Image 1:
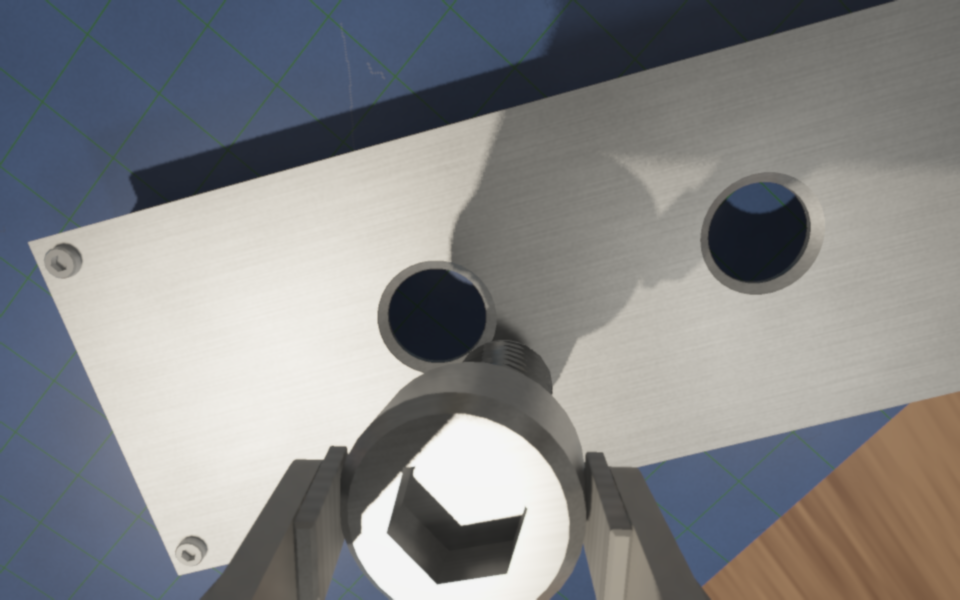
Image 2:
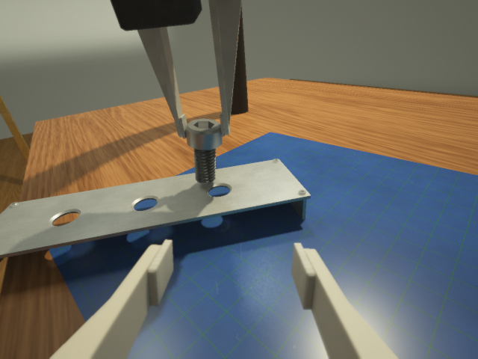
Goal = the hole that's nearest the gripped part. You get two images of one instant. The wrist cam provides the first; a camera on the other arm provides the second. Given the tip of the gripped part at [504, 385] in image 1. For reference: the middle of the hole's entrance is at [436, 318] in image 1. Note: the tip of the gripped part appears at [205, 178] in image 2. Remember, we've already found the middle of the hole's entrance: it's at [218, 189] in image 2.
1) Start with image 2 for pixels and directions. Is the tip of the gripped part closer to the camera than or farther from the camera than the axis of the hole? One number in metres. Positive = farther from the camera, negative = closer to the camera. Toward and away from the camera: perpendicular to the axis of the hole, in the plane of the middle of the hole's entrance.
0.0151

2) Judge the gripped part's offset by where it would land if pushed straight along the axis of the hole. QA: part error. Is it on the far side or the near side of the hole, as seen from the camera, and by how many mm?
Far side, 15.1 mm

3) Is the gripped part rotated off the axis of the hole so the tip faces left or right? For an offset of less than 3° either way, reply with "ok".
left

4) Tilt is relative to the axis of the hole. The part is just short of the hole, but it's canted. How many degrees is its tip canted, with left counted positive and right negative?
+7°

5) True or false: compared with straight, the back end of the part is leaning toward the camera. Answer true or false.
true

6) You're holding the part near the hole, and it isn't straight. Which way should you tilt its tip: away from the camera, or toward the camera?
toward

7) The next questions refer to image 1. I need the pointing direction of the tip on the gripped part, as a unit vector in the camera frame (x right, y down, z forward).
[0.14, -0.17, 0.98]

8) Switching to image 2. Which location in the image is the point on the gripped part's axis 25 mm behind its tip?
[204, 156]

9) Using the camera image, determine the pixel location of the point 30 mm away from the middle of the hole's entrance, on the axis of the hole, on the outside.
[214, 160]

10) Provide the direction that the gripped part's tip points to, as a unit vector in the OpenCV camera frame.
[-0.05, 0.81, 0.58]

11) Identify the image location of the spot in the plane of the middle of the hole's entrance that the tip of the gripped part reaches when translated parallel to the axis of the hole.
[206, 183]

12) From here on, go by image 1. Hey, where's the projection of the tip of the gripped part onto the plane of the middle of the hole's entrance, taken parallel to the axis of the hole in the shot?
[503, 375]
